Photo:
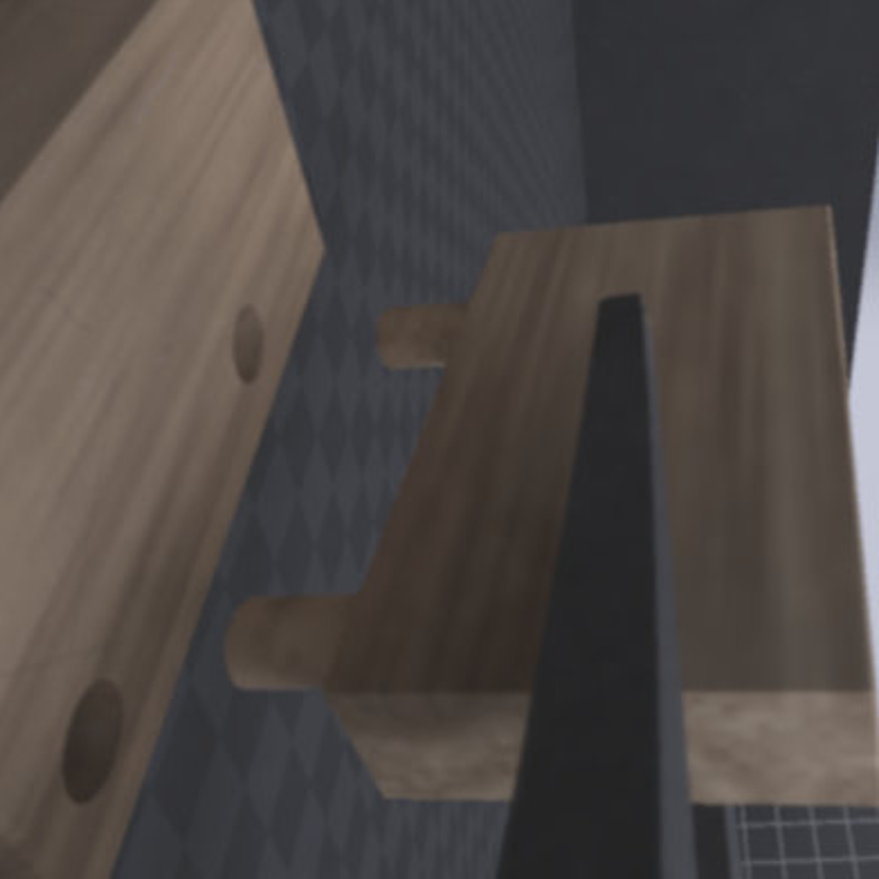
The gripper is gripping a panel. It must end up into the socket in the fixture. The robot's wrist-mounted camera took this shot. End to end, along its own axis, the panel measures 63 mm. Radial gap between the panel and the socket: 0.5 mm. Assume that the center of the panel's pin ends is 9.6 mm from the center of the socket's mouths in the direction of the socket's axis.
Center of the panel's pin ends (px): [327, 465]
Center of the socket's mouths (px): [185, 507]
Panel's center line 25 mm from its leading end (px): [523, 456]
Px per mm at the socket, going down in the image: 9.9
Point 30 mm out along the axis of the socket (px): [469, 496]
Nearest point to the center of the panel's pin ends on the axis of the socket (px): [276, 503]
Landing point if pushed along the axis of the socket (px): [249, 468]
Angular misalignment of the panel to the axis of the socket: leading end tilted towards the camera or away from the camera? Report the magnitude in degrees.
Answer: 11 degrees away
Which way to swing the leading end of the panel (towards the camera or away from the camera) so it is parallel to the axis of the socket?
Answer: Towards
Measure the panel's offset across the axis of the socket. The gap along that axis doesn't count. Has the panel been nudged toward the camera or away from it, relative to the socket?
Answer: Away from it
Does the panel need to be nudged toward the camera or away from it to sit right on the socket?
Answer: Toward it
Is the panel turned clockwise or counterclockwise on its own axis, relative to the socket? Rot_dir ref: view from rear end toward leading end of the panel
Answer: Clockwise
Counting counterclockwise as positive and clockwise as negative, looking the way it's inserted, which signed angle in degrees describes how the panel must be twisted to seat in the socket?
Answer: 5°
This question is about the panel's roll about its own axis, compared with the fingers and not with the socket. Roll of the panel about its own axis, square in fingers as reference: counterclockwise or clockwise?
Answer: Clockwise
